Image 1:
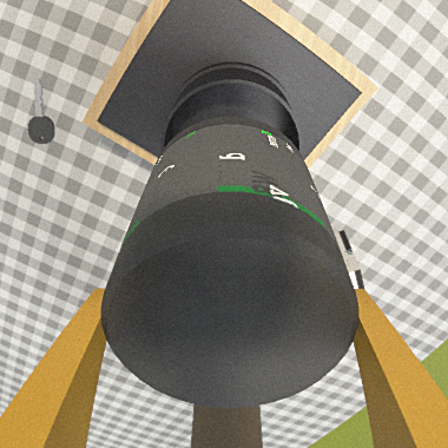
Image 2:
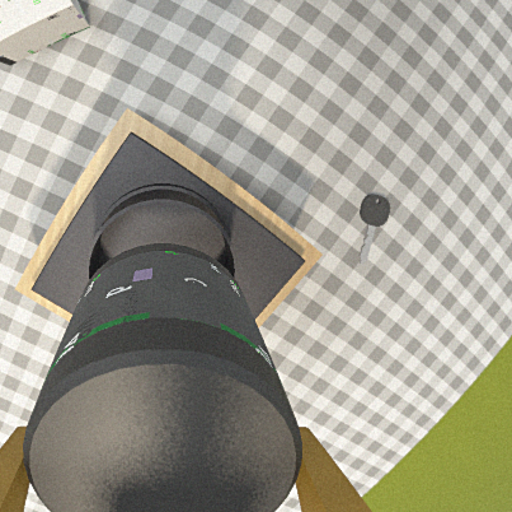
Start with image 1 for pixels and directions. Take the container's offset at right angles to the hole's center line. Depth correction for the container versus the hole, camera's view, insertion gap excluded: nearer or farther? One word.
farther

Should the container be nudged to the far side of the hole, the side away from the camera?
Yes

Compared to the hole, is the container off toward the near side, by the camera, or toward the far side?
Toward the near side, 1.6 mm.
